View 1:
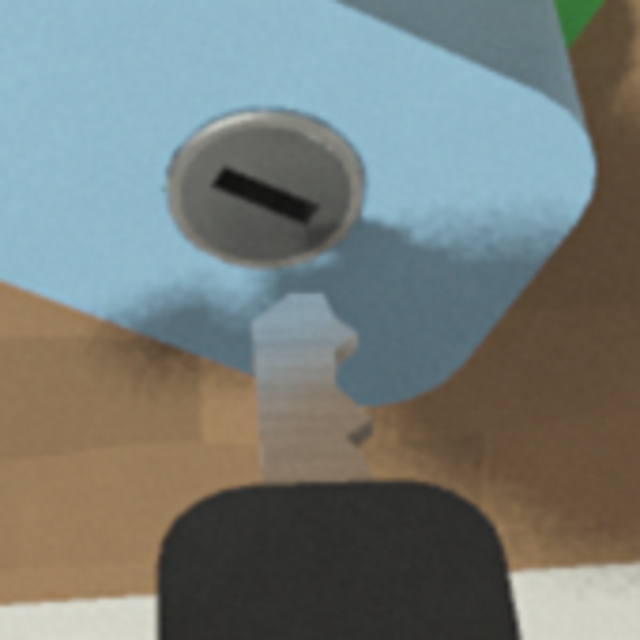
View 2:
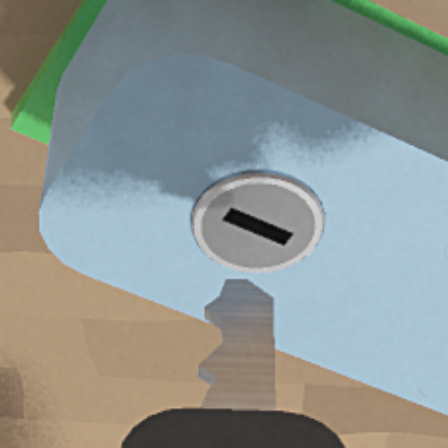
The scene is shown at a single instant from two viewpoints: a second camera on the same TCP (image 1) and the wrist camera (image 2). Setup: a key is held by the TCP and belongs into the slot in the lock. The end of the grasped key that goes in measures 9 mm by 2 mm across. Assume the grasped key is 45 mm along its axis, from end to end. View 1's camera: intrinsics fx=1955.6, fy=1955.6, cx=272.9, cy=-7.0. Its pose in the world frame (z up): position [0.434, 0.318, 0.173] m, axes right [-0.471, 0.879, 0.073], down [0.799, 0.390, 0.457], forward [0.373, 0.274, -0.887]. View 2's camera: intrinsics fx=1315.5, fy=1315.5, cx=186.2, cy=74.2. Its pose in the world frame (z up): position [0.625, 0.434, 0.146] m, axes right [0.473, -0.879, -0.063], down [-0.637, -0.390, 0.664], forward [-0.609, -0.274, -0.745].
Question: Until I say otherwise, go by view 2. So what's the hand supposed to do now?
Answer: Turn the key 28 degrees clockwise, as seen from its back end. Shift the key 3 mm right and 2 mm away from the camera. Then slide it straight in.
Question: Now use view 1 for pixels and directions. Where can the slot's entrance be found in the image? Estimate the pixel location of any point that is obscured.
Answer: (265, 195)
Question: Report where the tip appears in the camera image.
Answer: (305, 302)
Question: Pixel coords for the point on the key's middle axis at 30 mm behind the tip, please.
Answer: (333, 598)
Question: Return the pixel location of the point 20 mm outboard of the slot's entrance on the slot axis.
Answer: (269, 356)
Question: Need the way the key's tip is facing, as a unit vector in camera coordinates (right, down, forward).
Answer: [-0.05, -0.56, 0.83]
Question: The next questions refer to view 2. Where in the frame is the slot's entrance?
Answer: (258, 226)
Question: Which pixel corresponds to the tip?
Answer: (236, 285)
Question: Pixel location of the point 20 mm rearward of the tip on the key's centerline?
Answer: (234, 413)
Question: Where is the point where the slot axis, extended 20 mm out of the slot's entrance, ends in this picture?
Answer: (263, 341)
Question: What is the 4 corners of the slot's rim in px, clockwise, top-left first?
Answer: (231, 206), (294, 233), (284, 245), (221, 219)
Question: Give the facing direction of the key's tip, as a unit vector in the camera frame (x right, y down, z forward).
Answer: [0.04, -0.58, 0.82]
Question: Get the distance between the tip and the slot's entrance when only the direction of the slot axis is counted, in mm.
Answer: 12 mm
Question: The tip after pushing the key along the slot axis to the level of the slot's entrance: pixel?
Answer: (234, 217)
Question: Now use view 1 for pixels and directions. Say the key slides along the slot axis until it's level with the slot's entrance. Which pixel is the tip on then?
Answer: (301, 208)
